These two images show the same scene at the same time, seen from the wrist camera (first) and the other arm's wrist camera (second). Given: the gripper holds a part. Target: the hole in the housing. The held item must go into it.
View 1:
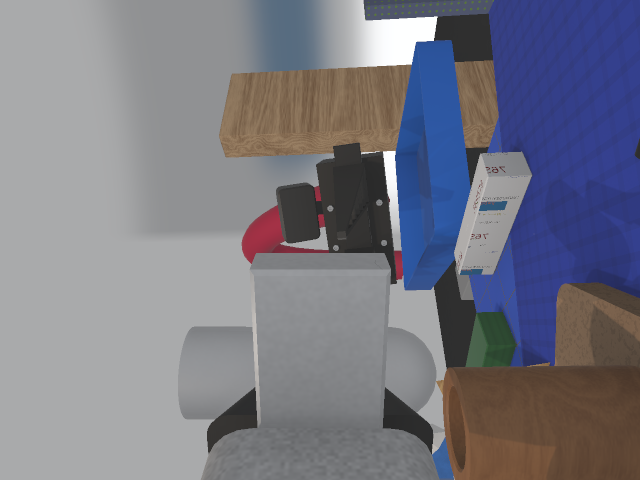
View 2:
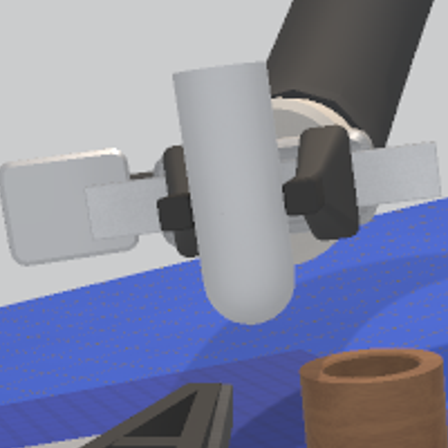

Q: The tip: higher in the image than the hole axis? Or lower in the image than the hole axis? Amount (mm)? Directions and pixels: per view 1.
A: 13.6 mm higher

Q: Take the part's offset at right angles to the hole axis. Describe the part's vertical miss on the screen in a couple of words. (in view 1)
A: Too far up

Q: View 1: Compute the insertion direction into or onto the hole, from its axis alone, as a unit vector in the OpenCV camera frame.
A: [1.00, -0.03, -0.06]

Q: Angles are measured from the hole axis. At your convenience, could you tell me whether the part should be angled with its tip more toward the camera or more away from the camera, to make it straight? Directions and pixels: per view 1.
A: Toward

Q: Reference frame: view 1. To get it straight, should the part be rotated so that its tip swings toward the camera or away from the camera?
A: Toward the camera

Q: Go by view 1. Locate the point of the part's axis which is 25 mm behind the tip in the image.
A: x=331, y=371

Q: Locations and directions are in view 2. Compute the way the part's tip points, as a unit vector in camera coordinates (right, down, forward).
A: [0.13, 0.97, 0.20]

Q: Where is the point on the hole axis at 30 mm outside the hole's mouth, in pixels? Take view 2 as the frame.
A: x=360, y=234

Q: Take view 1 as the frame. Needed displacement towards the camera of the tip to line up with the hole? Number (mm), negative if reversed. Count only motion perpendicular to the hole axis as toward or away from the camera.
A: -26.5

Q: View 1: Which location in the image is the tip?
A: x=434, y=371

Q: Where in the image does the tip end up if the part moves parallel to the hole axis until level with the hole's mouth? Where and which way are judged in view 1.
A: x=472, y=371

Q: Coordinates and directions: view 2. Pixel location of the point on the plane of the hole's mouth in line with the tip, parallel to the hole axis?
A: x=259, y=360

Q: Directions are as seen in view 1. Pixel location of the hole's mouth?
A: x=454, y=426

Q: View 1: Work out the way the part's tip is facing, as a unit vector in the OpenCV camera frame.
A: [1.00, 0.00, 0.00]

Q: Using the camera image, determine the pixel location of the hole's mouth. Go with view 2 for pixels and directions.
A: x=370, y=364

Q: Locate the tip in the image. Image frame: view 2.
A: x=255, y=322

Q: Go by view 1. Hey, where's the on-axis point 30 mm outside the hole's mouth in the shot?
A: x=350, y=427

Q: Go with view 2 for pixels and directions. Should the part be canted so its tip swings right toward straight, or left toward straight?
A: Left

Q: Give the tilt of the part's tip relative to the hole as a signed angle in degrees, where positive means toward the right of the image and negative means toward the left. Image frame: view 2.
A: +2°

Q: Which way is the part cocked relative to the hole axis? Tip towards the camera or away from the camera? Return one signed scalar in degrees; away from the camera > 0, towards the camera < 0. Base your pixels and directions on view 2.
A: -3

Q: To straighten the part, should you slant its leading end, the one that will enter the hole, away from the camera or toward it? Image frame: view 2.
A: away
